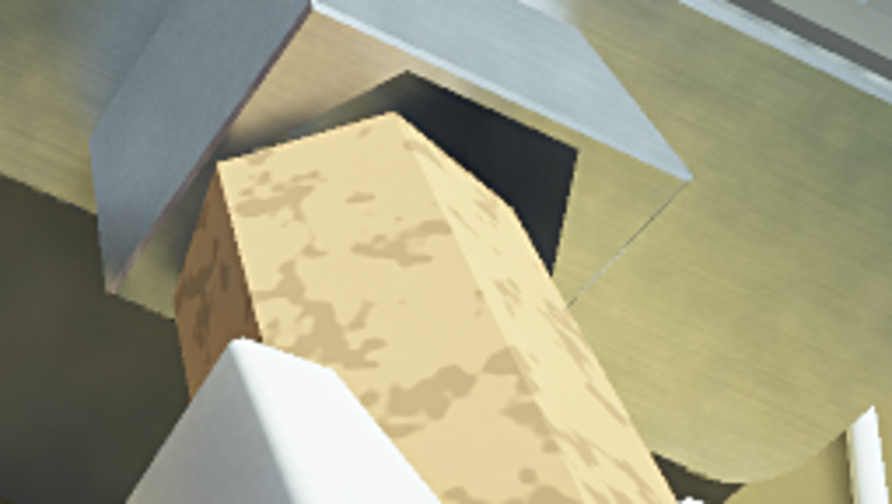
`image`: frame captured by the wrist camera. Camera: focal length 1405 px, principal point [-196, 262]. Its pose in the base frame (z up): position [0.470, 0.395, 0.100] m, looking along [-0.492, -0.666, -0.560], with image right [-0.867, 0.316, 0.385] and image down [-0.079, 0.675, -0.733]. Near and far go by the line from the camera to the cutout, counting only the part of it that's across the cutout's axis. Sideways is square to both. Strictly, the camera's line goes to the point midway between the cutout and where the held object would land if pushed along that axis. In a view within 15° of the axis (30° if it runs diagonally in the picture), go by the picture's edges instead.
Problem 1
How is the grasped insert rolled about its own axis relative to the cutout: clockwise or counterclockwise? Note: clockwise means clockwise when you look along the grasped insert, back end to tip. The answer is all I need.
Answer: clockwise

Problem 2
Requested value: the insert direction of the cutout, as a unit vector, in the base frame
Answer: [-0.45, -0.89, 0.00]

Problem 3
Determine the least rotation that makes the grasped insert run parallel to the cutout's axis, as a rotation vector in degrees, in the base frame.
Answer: [0, 0, 0]

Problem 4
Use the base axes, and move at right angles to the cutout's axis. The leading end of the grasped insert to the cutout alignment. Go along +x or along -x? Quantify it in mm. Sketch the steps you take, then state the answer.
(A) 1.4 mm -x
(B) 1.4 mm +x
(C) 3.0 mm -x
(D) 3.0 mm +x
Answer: Move right ≈ 3.5 mm, along [-0.56, 0.28, 0.78]
Move farther from the camera ≈ 1.5 mm, along [-0.70, 0.35, -0.63]
x: 3.5 × -0.56 + 1.5 × -0.7 = -3.0 mm
Final answer: C

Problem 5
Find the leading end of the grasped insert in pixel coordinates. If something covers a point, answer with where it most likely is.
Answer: [335, 255]

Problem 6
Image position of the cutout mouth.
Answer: [385, 240]

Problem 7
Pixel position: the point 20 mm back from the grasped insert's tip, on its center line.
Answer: [403, 444]

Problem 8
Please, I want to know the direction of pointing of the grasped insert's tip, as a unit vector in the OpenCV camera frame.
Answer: [0.11, -0.57, 0.82]

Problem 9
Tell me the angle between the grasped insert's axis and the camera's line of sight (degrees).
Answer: 36°

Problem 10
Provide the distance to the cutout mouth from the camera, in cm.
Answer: 10.9 cm

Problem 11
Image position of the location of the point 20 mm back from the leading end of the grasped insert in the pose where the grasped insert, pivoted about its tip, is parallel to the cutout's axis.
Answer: [403, 444]

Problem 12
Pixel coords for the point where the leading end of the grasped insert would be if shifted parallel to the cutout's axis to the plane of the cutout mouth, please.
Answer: [330, 241]
